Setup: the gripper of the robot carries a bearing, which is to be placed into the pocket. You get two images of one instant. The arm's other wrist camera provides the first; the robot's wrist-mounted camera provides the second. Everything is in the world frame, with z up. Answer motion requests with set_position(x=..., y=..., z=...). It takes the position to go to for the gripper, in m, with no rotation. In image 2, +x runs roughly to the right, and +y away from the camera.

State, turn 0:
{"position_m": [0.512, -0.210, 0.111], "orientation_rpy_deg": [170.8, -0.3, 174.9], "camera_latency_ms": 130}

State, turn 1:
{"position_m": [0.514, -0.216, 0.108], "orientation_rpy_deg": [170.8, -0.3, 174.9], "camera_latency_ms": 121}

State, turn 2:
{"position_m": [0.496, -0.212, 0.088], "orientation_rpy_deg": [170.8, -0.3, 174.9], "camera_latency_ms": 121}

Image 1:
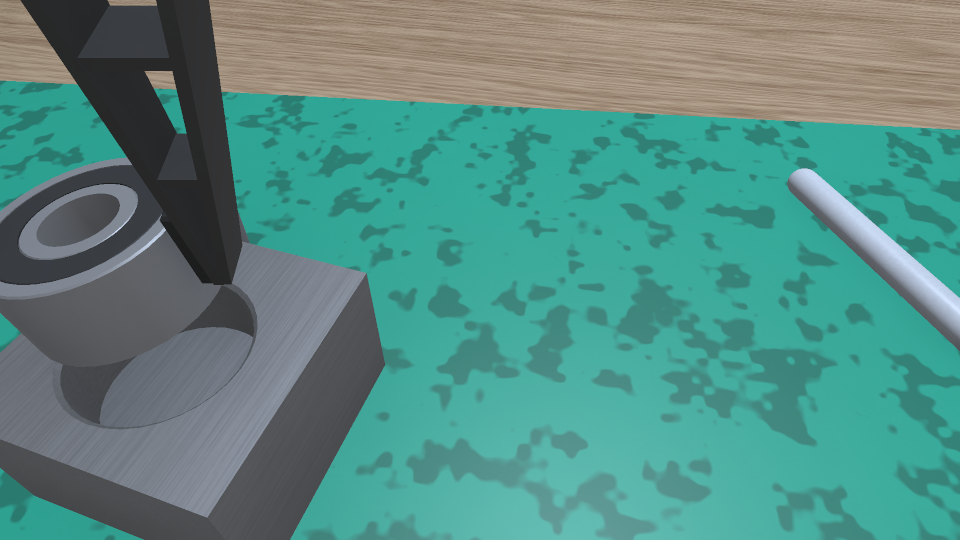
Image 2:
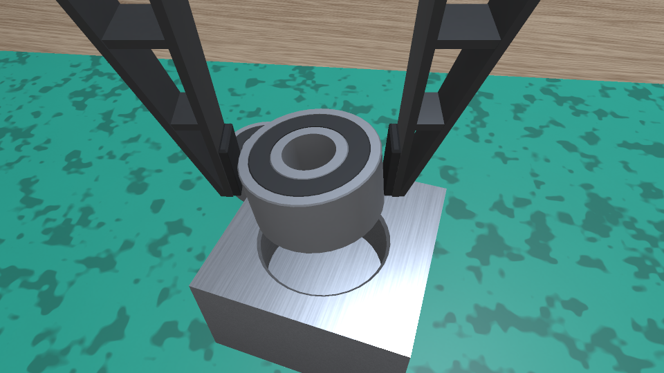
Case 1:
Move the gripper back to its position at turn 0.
set_position(x=0.512, y=-0.210, z=0.111)
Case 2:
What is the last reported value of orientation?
[170.8, -0.3, 174.9]
